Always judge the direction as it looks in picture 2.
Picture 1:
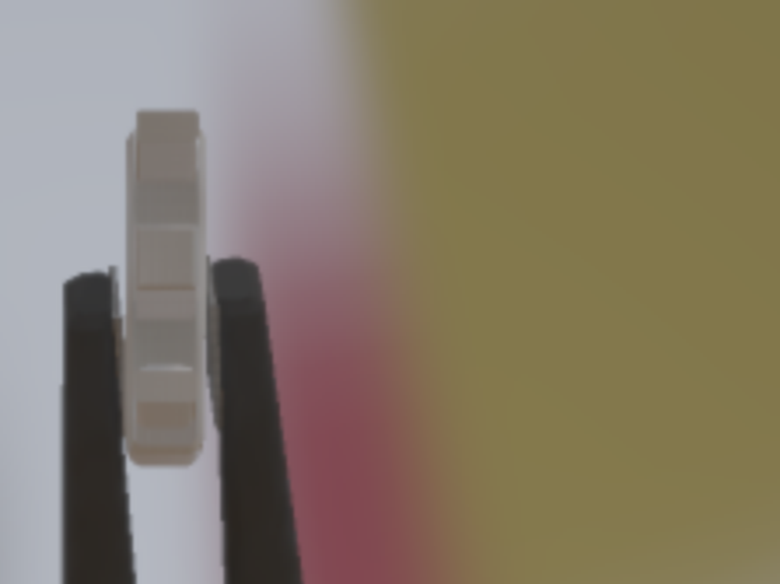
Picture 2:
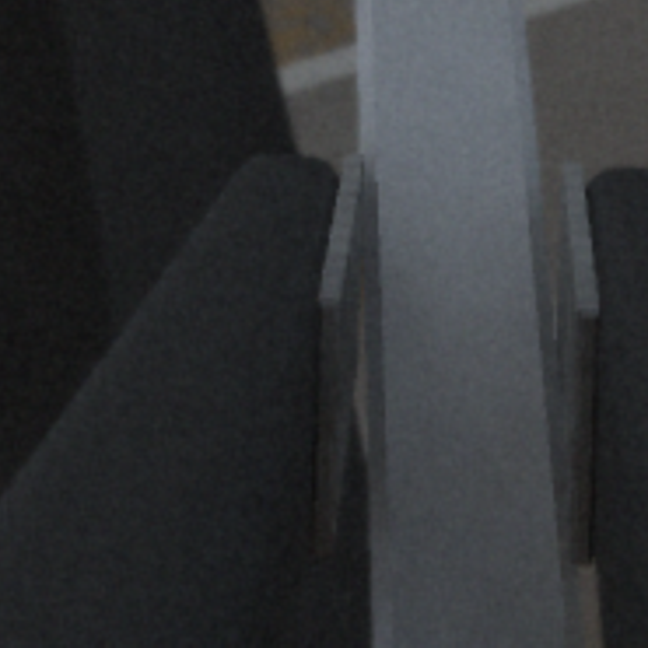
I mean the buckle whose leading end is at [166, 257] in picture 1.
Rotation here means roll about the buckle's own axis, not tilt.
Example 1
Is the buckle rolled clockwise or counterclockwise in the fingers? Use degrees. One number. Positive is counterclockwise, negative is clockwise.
6
